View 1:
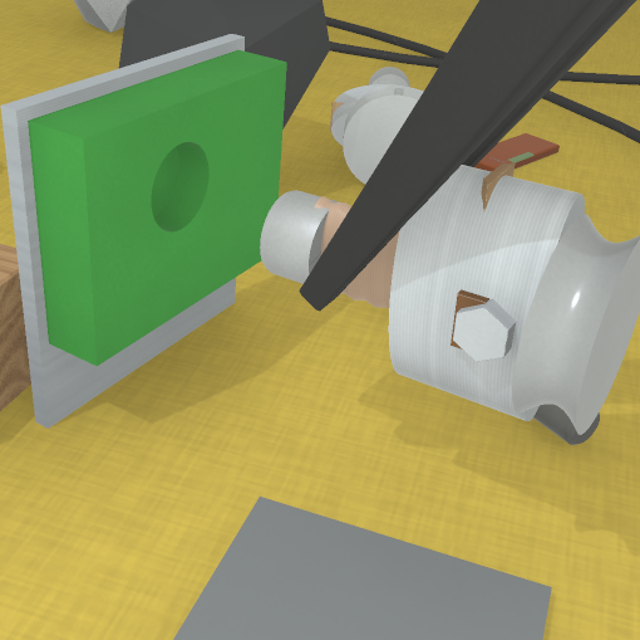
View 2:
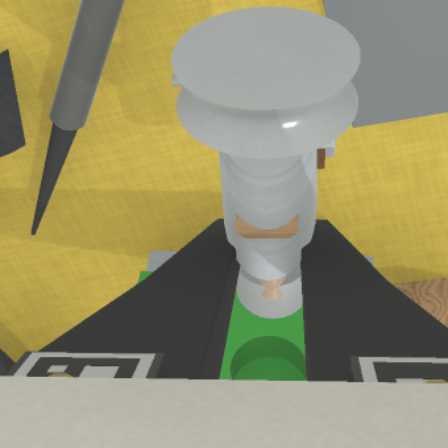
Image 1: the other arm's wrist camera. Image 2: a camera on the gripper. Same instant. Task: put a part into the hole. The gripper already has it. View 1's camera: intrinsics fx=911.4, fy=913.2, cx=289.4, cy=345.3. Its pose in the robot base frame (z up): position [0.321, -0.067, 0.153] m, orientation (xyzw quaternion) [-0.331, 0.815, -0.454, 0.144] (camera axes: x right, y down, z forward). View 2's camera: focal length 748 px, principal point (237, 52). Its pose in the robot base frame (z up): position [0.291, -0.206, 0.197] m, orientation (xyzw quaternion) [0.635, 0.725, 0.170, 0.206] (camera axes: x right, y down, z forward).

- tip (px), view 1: (283, 231)
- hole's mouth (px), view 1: (181, 187)
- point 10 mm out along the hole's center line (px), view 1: (218, 200)
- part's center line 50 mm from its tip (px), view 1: (520, 304)
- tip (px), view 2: (272, 289)
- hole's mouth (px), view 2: (268, 367)
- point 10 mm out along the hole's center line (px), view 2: (267, 341)
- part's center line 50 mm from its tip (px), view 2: (267, 123)
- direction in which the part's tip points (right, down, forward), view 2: [0.05, 0.84, 0.54]
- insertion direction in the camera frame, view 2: [0.05, 0.86, 0.51]
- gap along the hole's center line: 27.5 mm
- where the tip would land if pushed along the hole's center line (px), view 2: (275, 365)
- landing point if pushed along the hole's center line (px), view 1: (175, 194)

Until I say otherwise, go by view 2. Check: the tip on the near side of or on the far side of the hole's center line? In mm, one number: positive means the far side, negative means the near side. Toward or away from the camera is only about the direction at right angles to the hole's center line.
+0.8

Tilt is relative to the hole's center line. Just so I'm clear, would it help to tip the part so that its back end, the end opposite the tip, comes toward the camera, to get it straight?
No

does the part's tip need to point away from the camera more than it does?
no

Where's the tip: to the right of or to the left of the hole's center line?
right

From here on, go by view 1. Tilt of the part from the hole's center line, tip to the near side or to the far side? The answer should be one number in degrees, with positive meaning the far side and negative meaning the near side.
+1

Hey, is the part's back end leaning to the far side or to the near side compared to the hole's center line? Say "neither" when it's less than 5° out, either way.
neither

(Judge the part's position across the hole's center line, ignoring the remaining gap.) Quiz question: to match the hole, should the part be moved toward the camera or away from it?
Away from it

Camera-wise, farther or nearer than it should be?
Nearer
